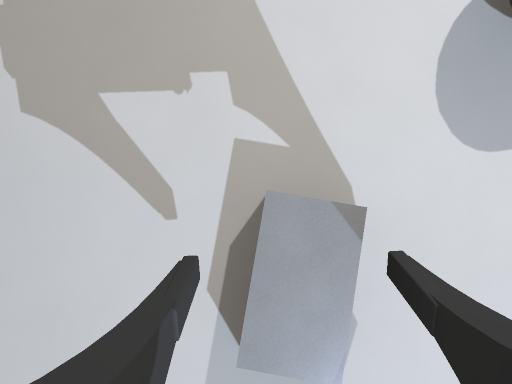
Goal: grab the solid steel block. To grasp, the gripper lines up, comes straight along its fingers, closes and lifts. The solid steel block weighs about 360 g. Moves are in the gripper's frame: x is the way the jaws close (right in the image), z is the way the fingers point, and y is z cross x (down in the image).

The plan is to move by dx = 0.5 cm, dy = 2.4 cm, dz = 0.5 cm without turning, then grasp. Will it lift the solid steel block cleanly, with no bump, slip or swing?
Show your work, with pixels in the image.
Open fingertips: (219, 316) and (392, 312)
Their height above the table: 0.7 cm
Way in: clear.
The fingers overlap it by 1.5 cm from their tips.
Width at the pads: 3.7 cm
Once gripped, the pads press on it about 5° from head-on.
Weight: about 360 g
Center of mass: (299, 281)
The pads can hold that.
Answer: Yes.
